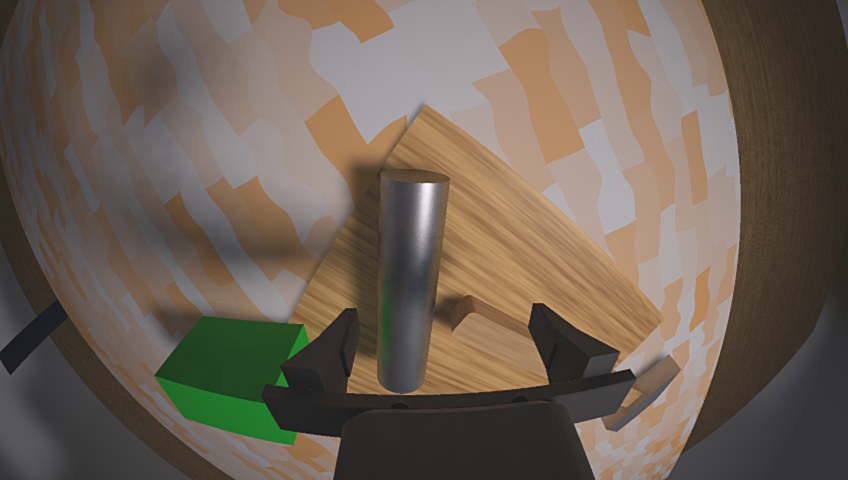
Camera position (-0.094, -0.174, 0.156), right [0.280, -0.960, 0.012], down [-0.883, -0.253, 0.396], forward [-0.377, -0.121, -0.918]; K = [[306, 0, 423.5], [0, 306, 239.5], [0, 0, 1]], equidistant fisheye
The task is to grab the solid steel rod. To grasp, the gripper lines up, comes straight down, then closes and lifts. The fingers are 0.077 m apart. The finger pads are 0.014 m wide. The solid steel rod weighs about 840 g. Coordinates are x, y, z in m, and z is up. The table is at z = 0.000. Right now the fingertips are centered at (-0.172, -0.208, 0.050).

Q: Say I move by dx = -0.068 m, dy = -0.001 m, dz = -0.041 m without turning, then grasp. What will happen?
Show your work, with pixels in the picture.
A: Open fingertips: (353, 356) and (467, 356)
Their height above the table: 0.009 m
Way in: clear.
The fingers overlap it by 0.024 m from their tips.
Width at the pads: 0.033 m
Once gripped, the pads press on it head-on.
Weight: about 840 g
Center of mass: (406, 295), 0.056 m horizontally from the middle of where it's gripped
That's more twist than the pads can resist.
Answer: It swings in the fingers, since they grip too far from its center of mass.
